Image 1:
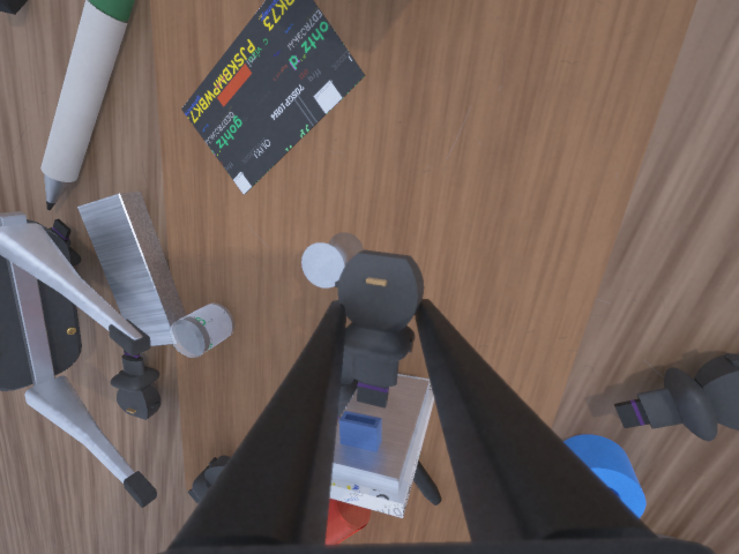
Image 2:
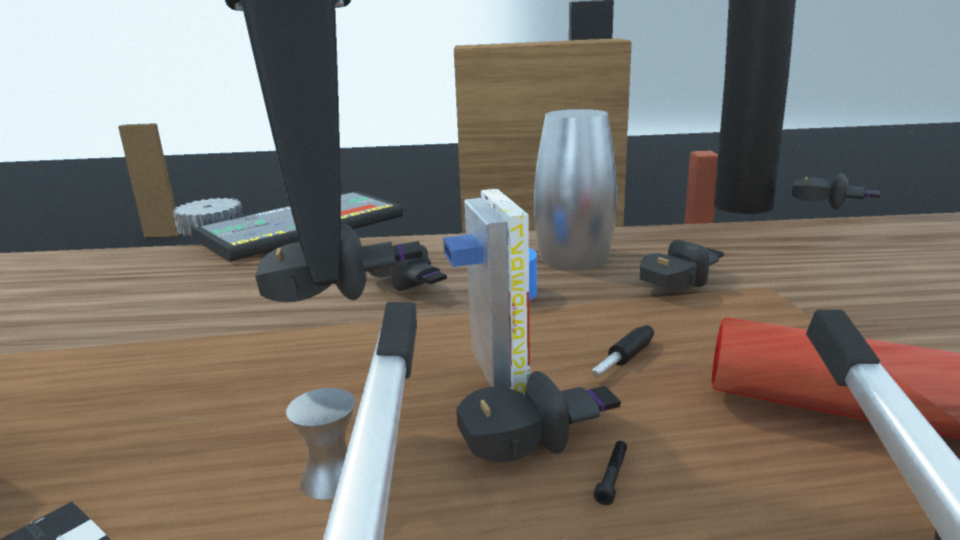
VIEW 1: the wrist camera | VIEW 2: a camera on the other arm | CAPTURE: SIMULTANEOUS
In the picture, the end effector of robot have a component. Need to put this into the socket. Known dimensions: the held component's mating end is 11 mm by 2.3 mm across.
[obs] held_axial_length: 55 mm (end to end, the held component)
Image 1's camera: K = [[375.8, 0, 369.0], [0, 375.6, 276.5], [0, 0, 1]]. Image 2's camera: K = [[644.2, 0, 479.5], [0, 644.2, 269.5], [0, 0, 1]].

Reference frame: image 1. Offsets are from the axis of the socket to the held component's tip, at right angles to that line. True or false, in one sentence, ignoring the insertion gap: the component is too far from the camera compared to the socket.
False, it is not too far from the camera.

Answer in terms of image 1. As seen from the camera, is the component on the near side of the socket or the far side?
near

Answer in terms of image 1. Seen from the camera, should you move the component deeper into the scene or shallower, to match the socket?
Deeper

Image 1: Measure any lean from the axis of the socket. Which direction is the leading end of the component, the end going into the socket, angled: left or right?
left

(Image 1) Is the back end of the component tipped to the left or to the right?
right

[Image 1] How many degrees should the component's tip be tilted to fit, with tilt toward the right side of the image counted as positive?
5°

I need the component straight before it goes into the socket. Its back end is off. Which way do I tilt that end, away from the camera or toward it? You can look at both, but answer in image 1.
Toward the camera.

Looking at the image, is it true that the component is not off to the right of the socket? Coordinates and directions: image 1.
No

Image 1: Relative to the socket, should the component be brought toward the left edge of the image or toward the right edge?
It should be brought toward the left edge.

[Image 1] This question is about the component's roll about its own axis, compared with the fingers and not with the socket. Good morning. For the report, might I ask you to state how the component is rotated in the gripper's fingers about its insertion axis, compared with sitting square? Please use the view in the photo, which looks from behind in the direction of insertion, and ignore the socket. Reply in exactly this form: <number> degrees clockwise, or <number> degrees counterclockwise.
18 degrees clockwise

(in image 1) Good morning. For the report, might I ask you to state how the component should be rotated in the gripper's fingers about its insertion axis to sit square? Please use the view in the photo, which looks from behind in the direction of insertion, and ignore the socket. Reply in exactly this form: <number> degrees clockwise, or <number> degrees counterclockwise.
18 degrees counterclockwise
